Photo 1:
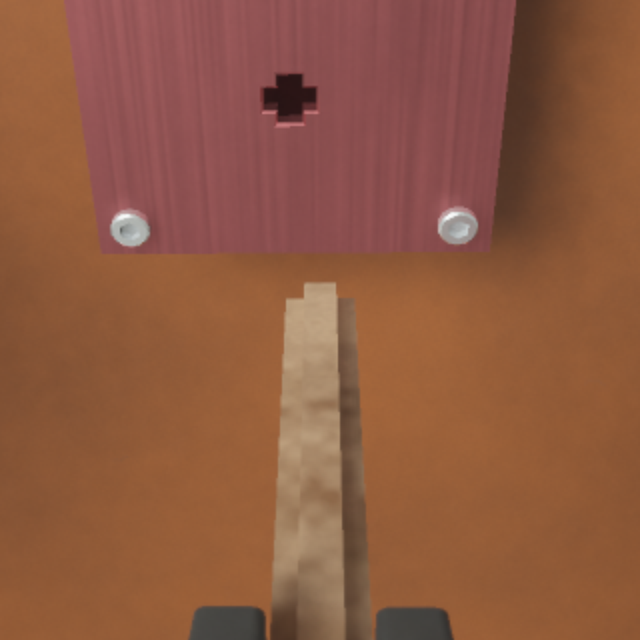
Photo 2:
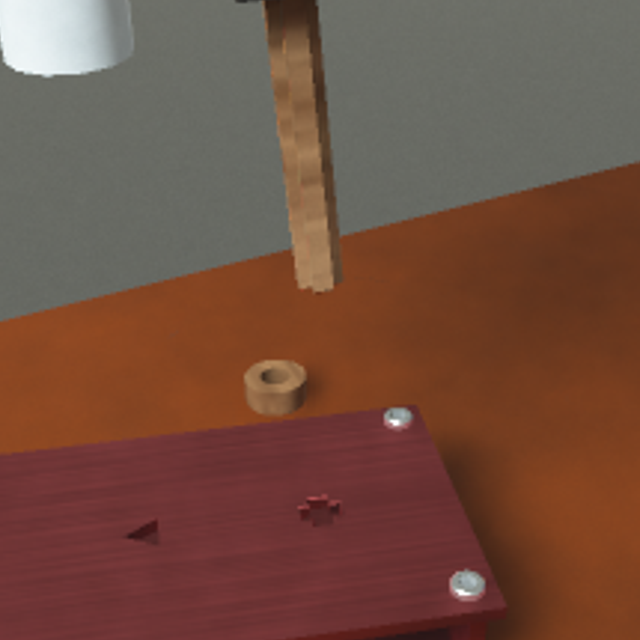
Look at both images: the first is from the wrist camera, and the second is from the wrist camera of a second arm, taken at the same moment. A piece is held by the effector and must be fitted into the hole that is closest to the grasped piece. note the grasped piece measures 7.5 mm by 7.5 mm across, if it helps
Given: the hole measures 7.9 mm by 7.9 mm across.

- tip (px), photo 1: (320, 309)
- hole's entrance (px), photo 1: (289, 100)
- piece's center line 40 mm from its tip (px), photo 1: (321, 589)
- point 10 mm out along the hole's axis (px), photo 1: (288, 133)
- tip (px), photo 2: (320, 282)
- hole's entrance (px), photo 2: (321, 510)
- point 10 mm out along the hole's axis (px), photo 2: (320, 471)
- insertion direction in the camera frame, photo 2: [0.04, 0.82, 0.58]
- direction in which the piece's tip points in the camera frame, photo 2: [0.11, 0.80, 0.58]
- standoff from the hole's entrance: 47.7 mm
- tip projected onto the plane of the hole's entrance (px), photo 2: (325, 495)
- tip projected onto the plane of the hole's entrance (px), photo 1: (319, 110)
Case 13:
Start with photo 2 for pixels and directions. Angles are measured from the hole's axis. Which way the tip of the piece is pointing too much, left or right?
It points too much to the right.
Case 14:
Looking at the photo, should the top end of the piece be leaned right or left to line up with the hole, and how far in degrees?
Right, 4°
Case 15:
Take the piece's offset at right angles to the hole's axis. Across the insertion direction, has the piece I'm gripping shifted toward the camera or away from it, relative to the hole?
It has shifted away from the camera.
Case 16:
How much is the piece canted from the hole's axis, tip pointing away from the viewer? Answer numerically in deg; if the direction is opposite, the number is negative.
1
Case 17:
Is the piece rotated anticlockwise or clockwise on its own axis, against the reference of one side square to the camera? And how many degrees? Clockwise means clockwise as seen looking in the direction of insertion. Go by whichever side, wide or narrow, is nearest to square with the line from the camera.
Hard to tell from this view: somewhere between 13° clockwise and 15° anticlockwise. I'd look again from closer, or from another side.
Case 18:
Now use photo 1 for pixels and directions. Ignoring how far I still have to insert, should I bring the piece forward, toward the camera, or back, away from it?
I should bring it forward.
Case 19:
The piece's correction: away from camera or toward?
Toward the camera.
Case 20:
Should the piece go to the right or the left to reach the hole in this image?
The left
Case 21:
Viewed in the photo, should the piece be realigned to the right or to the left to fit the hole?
Left
